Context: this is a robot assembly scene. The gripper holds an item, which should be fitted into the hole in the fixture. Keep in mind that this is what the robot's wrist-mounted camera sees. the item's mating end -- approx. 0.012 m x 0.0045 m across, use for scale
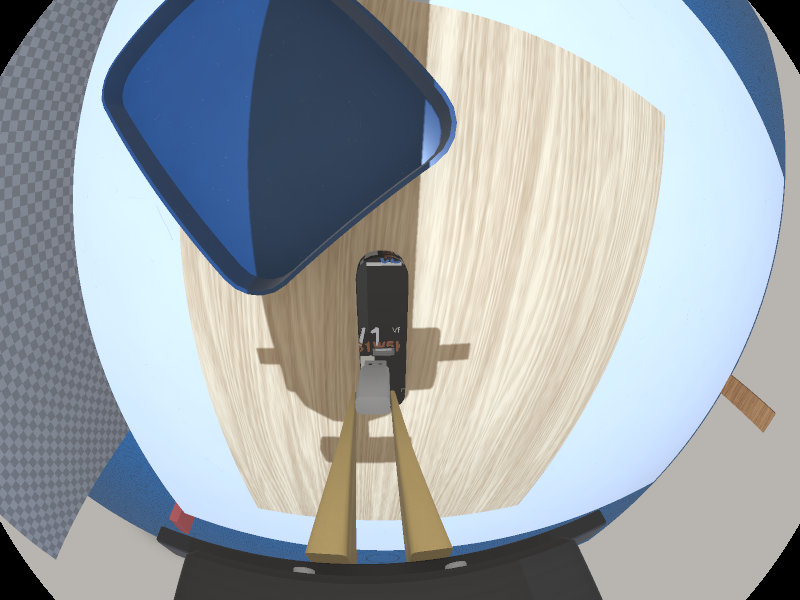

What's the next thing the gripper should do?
Tilt the item's back end 13° to the far side, pivoting on its tip. Shift the item 0.49 cm right and 0.29 cm to the near side. Then guide it straight in.
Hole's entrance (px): (383, 351)
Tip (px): (375, 363)
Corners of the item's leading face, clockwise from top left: (365, 360), (386, 360), (386, 367), (365, 367)
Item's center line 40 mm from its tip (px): (373, 398)
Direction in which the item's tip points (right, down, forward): [-0.05, -0.17, 0.98]
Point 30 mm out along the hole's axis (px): (386, 384)
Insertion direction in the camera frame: [-0.09, -0.38, 0.92]
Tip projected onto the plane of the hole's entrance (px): (375, 356)
